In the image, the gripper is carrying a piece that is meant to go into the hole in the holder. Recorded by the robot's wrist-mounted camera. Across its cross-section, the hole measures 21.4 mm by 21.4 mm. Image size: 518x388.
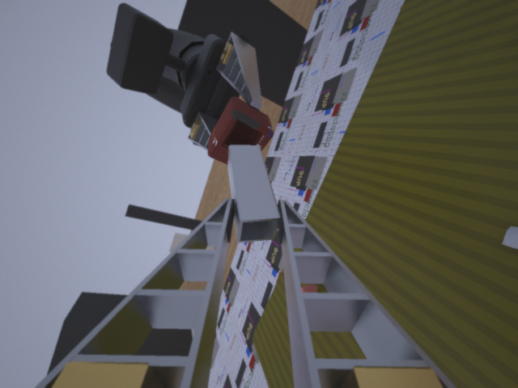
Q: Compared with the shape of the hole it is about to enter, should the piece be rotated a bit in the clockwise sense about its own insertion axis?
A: Yes
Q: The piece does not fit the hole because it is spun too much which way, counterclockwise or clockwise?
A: counterclockwise
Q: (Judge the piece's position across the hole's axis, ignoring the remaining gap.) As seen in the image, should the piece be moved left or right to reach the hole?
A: Right
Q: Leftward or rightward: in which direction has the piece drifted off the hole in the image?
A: Leftward
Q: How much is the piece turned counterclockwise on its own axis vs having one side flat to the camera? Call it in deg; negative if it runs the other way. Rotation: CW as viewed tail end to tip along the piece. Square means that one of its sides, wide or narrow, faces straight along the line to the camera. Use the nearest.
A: -14
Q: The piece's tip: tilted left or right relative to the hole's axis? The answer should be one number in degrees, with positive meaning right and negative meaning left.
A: -4
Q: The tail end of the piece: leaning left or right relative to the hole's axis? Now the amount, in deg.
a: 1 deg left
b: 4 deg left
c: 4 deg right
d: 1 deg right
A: c
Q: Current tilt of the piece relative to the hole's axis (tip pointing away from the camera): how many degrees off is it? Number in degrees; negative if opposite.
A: -3
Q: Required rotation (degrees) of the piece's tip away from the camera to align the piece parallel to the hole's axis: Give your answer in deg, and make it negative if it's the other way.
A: +3
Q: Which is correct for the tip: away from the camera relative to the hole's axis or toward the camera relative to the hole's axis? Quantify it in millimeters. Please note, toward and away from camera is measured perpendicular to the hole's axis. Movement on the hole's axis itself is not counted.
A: toward, 0.7 mm
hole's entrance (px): (244,140)
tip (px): (243,157)
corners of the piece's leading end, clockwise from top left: (228,145), (260,145), (256,169), (227,169)
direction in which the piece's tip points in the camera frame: [-0.18, -0.74, 0.65]
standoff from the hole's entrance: 22.1 mm
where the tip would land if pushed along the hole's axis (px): (241,139)
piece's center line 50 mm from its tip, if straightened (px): (248,217)
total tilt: 5 deg
